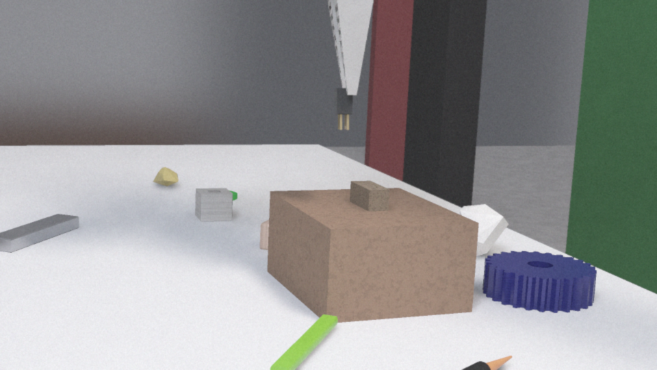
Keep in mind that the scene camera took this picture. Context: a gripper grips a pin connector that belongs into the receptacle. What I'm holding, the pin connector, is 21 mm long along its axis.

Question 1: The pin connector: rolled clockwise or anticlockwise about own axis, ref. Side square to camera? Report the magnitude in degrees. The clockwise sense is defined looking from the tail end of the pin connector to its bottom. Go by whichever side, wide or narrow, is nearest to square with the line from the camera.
anticlockwise, 4°
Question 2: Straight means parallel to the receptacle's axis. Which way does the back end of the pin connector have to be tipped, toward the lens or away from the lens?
Toward the lens
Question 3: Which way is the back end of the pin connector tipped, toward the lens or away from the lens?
Away from the lens
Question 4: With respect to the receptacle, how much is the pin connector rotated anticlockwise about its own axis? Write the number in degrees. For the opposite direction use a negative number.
-19
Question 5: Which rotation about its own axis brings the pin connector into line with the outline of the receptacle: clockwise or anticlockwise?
anticlockwise
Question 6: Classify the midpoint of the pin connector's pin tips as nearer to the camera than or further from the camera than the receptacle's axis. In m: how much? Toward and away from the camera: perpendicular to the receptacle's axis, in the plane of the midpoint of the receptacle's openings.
Can't tell exactly from this view: probably between 0.012 m nearer and 0.001 m further. I'd look again from closer, or from another side.
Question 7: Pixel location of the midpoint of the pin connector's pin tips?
(343, 129)
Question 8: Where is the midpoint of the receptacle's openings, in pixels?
(369, 185)
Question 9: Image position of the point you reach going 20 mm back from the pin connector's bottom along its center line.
(343, 90)
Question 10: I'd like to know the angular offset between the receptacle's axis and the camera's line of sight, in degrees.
80°
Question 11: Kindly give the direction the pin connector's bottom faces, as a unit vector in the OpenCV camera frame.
[0.00, 1.00, 0.08]
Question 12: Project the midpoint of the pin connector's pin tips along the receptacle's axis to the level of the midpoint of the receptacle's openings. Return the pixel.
(340, 185)
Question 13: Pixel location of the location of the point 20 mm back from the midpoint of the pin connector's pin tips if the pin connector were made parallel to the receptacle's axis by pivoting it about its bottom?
(345, 91)
